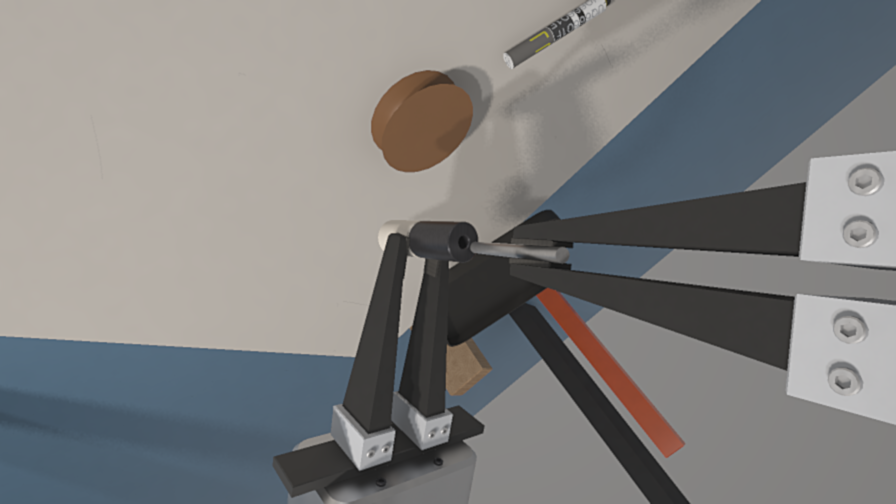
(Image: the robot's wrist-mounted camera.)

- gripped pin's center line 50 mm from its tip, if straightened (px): (572, 255)
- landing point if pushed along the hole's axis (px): (472, 247)
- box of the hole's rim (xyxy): [459, 235, 469, 248]
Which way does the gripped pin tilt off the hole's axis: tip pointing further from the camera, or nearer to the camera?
further
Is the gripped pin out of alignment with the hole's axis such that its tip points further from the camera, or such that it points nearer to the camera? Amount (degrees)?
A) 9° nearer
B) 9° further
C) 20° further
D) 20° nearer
C
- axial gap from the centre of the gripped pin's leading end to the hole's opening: 2 mm
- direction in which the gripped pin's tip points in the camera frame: [-0.32, -0.04, 0.94]
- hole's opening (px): (464, 242)
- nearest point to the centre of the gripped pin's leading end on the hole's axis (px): (467, 242)
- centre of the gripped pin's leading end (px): (475, 247)
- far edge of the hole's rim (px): (469, 242)
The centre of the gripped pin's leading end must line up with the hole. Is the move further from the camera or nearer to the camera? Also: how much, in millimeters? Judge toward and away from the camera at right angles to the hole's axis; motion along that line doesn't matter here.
nearer, 5 mm
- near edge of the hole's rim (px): (459, 241)
